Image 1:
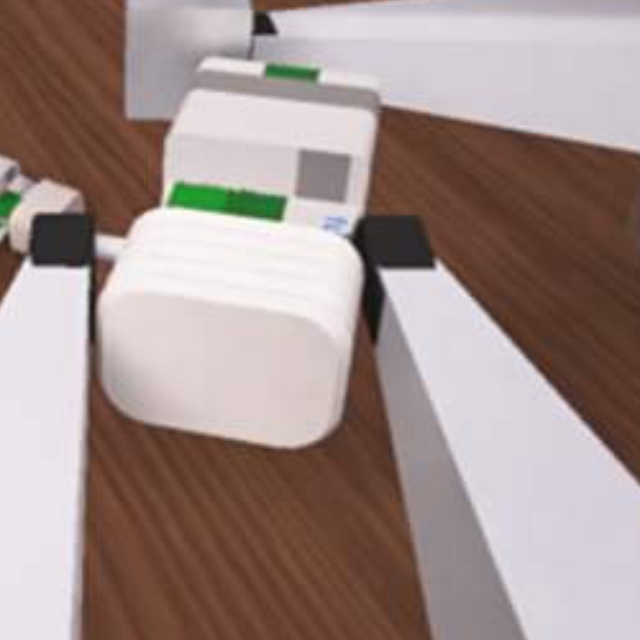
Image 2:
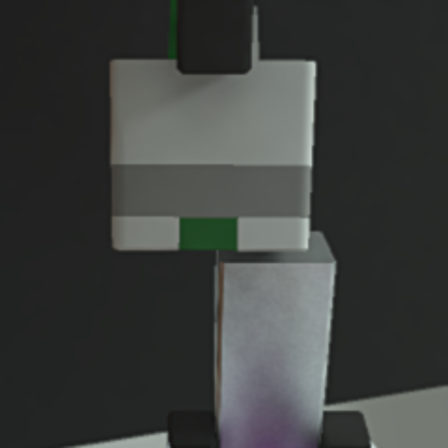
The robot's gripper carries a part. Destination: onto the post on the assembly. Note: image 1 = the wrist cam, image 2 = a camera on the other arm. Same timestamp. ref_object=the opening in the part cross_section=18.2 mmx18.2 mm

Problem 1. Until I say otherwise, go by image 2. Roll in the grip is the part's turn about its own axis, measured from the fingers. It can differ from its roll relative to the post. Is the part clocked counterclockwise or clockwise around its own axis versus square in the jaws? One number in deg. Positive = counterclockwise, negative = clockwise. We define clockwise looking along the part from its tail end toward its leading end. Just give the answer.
0

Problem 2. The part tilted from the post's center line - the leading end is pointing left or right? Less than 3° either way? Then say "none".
none

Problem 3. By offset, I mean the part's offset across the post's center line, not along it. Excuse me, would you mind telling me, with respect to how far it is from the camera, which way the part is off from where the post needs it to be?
Too near the camera

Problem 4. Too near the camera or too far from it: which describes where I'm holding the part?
Too near the camera.

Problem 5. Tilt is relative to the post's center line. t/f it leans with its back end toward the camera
false
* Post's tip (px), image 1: [187, 65]
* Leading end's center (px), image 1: [283, 145]
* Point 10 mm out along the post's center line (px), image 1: [190, 100]
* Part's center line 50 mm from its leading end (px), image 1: [216, 369]
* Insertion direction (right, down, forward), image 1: [0.01, -0.58, 0.82]
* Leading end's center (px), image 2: [208, 247]
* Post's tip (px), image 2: [273, 246]
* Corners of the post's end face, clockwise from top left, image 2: [216, 231], [321, 231], [336, 263], [219, 263]
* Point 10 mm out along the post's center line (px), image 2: [276, 179]
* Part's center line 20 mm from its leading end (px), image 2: [210, 91]
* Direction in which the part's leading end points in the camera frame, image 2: [-0.01, 0.97, 0.25]
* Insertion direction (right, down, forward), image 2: [0.00, 0.88, 0.48]
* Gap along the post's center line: 3.8 mm
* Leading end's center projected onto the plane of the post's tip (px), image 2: [207, 274]
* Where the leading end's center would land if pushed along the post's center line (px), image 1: [280, 132]

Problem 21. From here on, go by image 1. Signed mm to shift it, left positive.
11.3 mm
